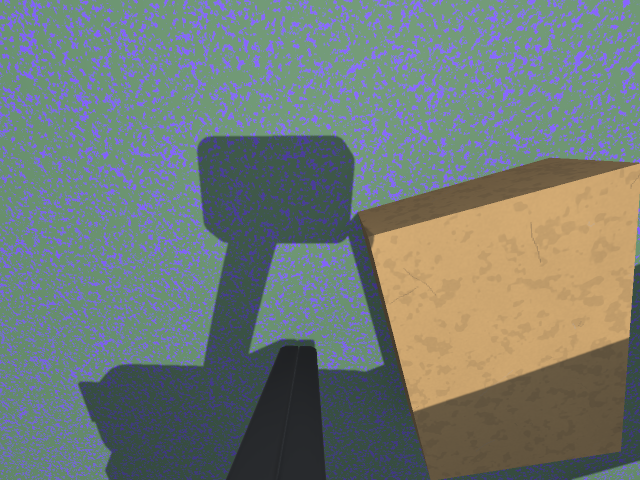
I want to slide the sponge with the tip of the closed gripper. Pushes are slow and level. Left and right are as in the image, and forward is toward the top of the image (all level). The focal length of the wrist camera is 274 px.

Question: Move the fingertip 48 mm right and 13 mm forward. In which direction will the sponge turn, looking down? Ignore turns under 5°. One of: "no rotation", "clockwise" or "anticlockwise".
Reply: no rotation

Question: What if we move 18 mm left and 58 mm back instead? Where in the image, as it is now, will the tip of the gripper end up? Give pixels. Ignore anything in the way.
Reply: (261, 456)

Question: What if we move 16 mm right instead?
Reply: (341, 352)

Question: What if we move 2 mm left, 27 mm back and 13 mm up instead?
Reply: (290, 438)
